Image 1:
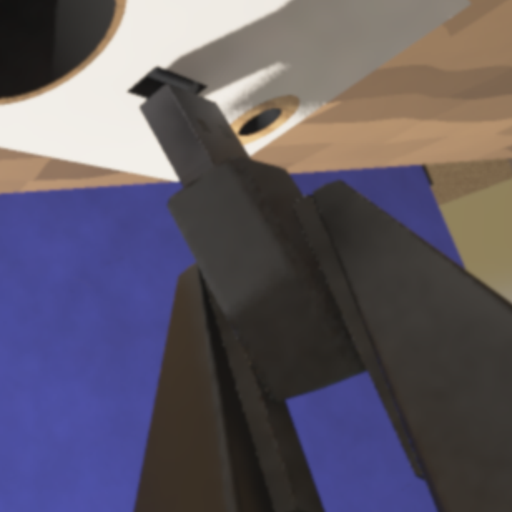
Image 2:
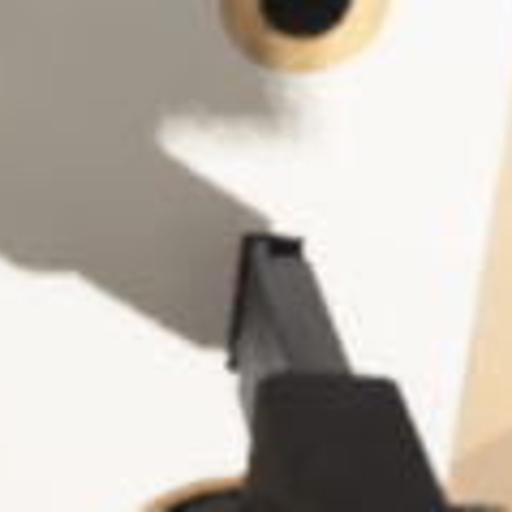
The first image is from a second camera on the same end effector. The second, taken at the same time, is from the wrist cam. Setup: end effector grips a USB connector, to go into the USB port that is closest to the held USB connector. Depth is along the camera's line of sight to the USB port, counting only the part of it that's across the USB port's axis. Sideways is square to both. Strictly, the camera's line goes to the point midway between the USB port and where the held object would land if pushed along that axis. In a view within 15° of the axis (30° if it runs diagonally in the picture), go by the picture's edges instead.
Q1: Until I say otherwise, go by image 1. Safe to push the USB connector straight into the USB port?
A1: Yes. It's lined up and straight, so push it straight in.
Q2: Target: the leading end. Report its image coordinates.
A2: [177, 103]
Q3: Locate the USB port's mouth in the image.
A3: [168, 89]
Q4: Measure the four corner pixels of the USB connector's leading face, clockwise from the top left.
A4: [136, 106], [165, 82], [216, 100], [188, 122]
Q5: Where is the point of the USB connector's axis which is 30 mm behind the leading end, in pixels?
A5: [311, 328]
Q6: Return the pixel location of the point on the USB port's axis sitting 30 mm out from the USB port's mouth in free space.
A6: [299, 307]
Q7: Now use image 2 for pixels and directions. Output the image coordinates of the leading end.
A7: [272, 325]
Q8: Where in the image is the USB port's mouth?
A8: [264, 304]
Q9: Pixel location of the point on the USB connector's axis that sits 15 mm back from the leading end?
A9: [328, 492]
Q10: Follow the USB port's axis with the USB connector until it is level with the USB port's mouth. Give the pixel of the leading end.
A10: [264, 303]
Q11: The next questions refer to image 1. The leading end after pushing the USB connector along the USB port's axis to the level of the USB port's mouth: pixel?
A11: [169, 89]
